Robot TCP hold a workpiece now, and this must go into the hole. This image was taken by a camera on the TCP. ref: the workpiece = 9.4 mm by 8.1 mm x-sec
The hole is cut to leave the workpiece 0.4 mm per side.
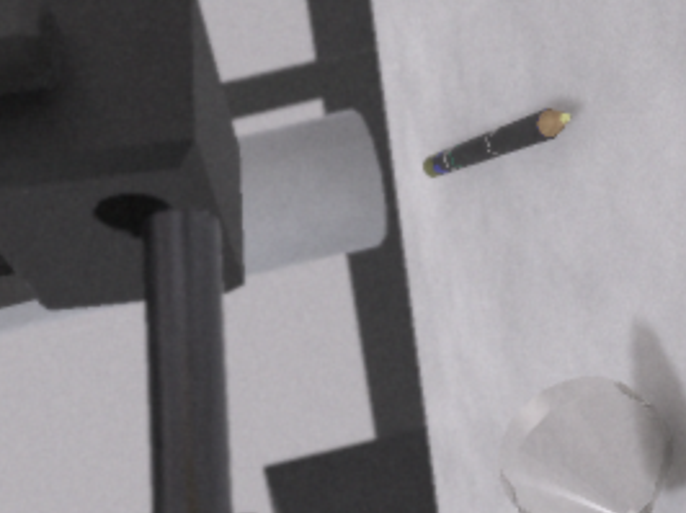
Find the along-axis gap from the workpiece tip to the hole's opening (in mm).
6.1 mm
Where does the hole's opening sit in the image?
(133, 214)
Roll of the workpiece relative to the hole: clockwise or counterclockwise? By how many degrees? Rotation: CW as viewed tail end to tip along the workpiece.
Counterclockwise, 2.0 degrees
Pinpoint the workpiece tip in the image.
(180, 224)
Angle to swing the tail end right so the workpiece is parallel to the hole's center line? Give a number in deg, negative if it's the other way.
-1.2
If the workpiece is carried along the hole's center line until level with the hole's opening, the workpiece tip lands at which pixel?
(179, 172)
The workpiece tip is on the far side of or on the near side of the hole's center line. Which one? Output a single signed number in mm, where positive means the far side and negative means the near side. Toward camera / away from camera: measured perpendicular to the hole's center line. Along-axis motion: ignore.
-8.8
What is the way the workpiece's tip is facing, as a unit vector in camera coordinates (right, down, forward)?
[-0.04, -0.98, 0.20]
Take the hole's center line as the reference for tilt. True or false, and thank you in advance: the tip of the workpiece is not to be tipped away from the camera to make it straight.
False
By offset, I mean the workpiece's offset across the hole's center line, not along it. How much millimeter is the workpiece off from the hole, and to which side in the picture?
5.1 mm to the right
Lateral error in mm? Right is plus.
5.1 mm
